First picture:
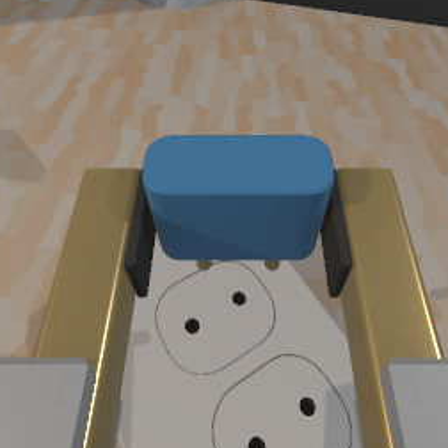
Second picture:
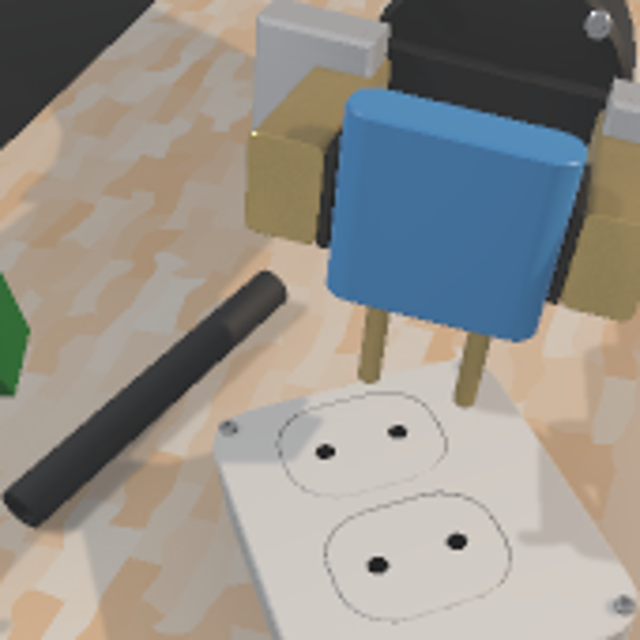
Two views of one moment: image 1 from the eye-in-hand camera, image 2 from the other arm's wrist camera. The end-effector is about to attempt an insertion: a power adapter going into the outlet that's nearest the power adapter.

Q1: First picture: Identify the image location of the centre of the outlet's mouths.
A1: [216, 311]

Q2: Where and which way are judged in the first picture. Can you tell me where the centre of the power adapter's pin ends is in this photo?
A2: [238, 263]

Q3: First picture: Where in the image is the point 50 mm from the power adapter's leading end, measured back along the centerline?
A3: [238, 162]

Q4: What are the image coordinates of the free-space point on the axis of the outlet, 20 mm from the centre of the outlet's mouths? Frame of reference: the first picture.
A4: [223, 280]

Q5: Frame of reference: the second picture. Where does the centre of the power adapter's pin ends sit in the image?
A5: [415, 390]

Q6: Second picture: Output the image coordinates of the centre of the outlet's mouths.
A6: [417, 553]

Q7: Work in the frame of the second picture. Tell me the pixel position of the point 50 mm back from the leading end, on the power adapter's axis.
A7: [467, 125]

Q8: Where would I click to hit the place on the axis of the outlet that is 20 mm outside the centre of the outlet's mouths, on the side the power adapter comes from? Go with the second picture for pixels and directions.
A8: [418, 492]

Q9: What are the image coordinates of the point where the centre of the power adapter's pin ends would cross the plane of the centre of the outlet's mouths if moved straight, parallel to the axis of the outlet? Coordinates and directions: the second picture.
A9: [415, 529]

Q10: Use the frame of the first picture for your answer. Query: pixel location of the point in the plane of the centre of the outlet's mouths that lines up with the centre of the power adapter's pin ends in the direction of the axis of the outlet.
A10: [221, 333]

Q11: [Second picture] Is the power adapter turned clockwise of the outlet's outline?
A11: Yes.

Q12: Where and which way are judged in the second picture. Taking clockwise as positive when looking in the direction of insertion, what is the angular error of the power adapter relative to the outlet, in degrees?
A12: 33°

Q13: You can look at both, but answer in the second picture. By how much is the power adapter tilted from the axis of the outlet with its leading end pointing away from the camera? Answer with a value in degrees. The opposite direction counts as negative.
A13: -7

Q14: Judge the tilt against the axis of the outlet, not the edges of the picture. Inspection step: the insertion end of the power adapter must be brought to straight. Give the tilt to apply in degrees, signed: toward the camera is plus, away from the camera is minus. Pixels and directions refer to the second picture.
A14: -7°

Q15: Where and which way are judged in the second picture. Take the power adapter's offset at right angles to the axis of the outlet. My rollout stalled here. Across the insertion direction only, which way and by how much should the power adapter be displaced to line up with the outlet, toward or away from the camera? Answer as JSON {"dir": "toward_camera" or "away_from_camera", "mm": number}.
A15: {"dir": "toward_camera", "mm": 7.1}

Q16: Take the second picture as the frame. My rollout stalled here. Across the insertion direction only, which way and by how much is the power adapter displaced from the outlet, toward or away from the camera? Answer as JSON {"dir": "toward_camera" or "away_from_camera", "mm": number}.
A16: {"dir": "away_from_camera", "mm": 7.1}

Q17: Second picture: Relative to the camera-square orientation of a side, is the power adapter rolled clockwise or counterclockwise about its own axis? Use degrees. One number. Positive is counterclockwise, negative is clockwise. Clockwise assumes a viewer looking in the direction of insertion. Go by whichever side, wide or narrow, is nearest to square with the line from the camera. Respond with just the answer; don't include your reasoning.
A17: -4

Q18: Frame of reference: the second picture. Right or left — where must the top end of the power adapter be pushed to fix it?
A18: It must be pushed to the left.

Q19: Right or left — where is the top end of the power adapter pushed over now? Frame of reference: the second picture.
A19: It is pushed over to the right.

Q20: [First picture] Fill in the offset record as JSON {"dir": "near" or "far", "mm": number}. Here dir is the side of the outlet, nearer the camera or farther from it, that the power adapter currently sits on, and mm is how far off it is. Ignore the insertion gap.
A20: {"dir": "near", "mm": 6.3}

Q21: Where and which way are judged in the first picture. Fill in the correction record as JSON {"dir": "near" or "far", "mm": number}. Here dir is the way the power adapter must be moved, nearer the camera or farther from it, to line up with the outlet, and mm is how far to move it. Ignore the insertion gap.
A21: {"dir": "far", "mm": 6.3}
